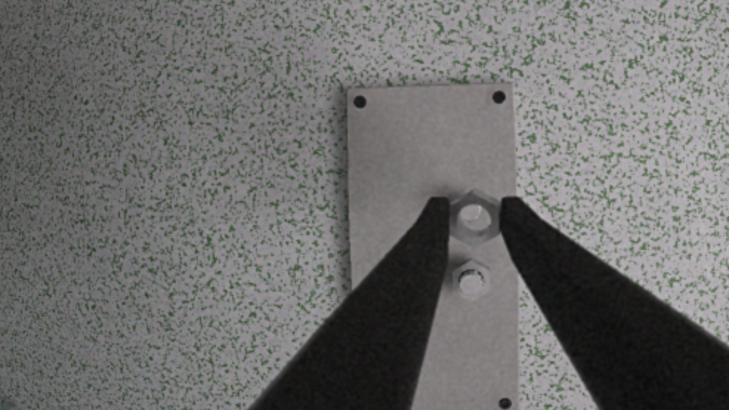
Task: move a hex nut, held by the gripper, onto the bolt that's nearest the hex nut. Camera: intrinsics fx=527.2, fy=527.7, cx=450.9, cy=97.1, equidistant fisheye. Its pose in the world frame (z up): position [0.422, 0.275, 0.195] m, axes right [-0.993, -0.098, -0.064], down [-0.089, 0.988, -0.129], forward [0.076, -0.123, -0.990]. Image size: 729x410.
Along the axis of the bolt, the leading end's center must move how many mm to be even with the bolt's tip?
Unclear when looking along the axis: roughly 28 to 46 mm. A look from the side would help.

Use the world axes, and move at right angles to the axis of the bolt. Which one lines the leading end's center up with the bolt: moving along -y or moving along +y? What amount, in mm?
2 mm +y
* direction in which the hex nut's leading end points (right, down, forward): [0.16, -0.02, 0.99]

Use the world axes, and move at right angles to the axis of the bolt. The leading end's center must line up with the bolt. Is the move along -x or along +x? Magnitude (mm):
3 mm +x

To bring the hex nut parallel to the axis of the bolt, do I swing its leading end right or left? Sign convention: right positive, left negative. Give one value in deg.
-6

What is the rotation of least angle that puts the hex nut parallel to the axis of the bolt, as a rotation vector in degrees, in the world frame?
[9, -5, 0]
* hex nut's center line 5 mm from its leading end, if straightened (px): [476, 216]

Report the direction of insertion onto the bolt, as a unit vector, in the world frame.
[0.00, 0.00, -1.00]
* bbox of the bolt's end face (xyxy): [457, 198, 480, 221]
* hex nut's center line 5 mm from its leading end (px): [474, 219]

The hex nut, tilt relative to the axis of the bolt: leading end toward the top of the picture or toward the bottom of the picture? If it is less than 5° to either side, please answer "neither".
up

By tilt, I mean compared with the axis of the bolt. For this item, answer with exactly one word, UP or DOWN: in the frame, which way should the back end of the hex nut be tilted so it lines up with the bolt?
UP
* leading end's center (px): [476, 214]
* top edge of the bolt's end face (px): [468, 198]
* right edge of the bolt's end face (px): [480, 209]
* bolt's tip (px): [468, 209]
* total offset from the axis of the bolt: 3 mm
